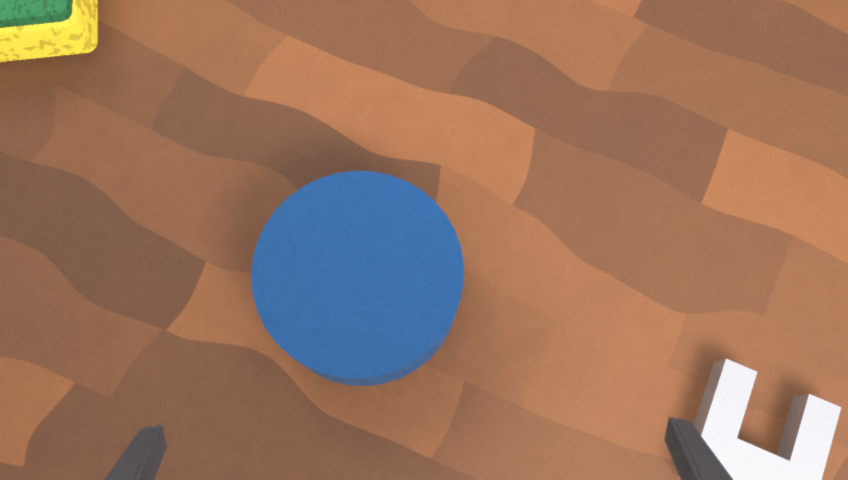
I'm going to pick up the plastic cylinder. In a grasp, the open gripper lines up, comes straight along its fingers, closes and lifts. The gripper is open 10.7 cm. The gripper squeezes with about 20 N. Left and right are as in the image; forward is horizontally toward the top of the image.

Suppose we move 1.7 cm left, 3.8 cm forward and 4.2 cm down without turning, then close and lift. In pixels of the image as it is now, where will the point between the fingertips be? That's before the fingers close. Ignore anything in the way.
[357, 298]

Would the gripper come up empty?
No
